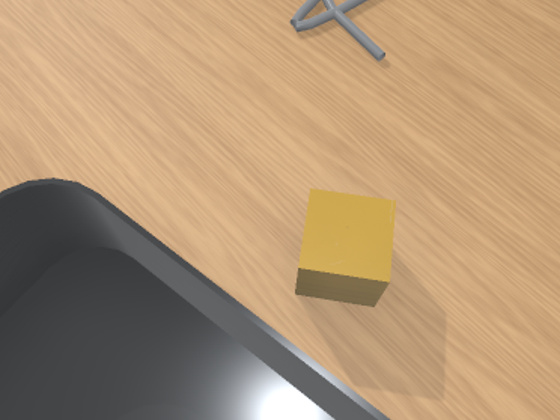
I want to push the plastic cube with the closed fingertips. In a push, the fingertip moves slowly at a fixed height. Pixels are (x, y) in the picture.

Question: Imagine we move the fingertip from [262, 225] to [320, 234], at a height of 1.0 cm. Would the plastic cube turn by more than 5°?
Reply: Yes
